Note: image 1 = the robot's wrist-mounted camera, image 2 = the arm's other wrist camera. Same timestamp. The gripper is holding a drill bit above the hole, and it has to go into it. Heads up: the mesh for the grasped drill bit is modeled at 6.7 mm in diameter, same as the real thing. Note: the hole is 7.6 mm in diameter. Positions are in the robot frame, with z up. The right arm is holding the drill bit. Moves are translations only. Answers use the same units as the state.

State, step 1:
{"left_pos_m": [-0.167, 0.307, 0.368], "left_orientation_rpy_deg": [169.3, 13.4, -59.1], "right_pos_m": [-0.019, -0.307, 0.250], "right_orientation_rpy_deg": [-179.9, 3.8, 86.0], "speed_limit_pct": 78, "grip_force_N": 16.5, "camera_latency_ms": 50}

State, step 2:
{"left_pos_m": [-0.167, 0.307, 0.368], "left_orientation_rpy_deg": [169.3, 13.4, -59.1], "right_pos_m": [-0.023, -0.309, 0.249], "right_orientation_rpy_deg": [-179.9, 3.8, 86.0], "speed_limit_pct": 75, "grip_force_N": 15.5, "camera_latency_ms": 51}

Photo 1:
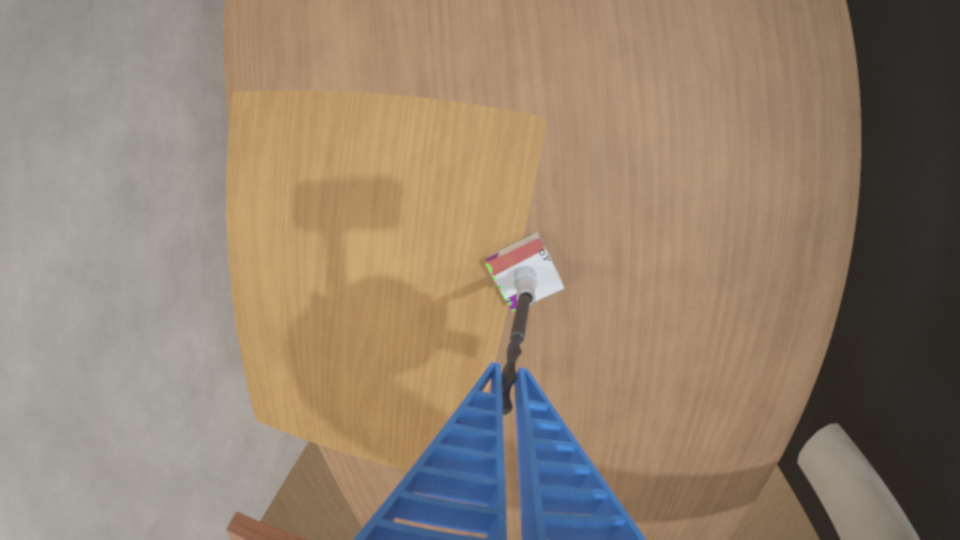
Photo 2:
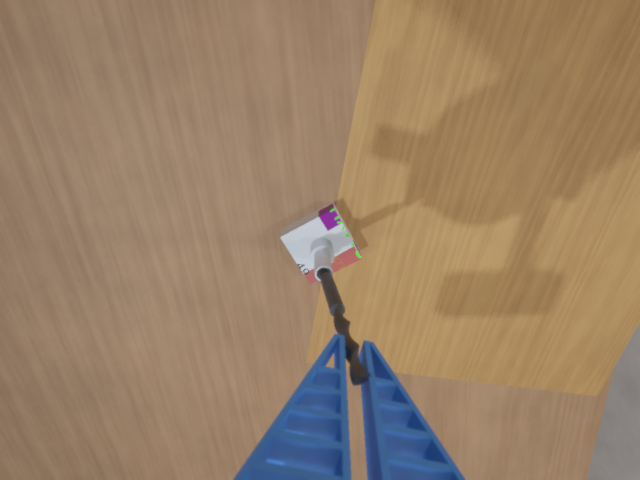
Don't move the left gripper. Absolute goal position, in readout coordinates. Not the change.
[-0.167, 0.307, 0.368]
